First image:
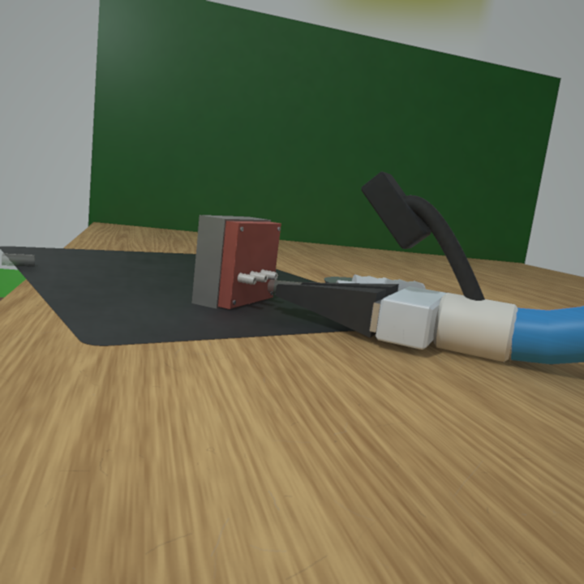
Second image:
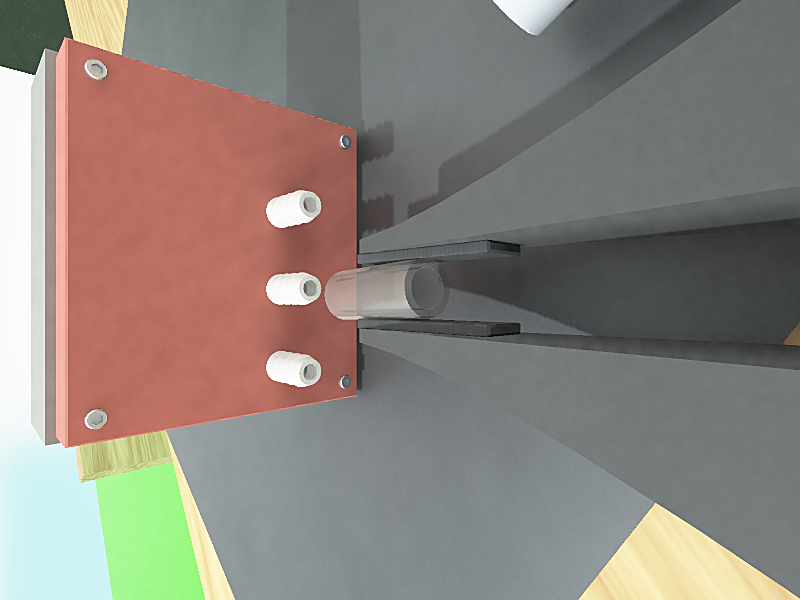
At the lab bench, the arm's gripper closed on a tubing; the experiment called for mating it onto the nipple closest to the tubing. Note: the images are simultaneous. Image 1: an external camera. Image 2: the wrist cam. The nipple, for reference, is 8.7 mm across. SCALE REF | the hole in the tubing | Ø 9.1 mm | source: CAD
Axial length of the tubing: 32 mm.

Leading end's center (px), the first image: [270, 286]
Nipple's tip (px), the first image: [265, 278]
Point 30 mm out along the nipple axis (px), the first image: [294, 283]
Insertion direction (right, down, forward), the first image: [-0.90, -0.18, 0.39]
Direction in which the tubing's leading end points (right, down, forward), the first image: [-0.93, -0.10, 0.37]
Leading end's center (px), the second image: [345, 295]
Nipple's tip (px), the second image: [310, 288]
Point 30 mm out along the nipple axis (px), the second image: [387, 285]
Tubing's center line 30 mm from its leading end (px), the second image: [421, 288]
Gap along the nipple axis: 6 mm
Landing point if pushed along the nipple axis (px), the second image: [331, 295]
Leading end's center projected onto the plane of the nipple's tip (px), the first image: [264, 285]
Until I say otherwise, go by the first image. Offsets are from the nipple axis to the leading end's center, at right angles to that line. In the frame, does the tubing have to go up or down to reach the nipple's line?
It has to go up in the frame.
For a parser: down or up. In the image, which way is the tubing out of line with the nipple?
down
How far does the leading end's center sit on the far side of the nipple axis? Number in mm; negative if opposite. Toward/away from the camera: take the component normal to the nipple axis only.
-1
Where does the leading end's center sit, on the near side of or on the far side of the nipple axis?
Near side
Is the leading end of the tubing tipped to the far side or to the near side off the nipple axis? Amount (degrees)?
Near side, 2°
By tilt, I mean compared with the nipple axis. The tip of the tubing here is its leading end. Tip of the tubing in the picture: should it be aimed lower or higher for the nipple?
higher
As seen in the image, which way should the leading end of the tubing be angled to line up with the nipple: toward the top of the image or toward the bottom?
top
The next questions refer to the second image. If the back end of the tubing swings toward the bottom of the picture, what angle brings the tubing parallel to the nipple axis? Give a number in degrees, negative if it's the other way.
3
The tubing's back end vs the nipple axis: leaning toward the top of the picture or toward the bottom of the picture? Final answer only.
Up
